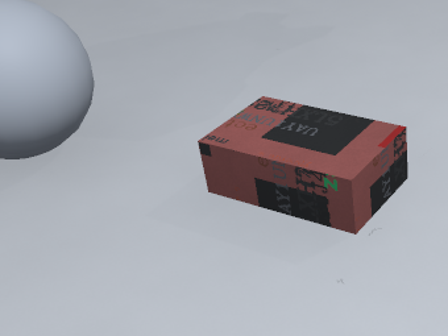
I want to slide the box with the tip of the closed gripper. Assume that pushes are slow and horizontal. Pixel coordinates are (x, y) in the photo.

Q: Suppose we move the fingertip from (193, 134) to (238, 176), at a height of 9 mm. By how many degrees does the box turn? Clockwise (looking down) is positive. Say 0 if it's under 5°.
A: -20
